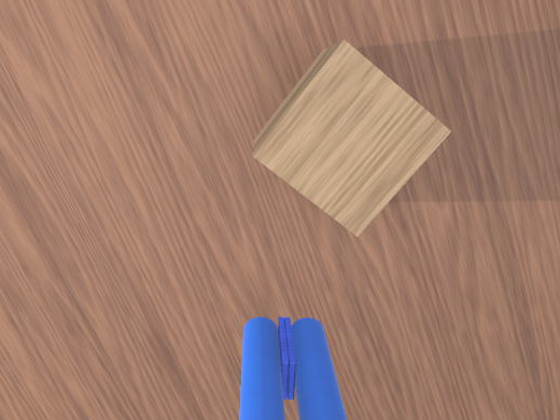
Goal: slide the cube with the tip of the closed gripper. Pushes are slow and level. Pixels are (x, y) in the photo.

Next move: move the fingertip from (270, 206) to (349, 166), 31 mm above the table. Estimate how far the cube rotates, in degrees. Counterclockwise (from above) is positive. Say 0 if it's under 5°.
34
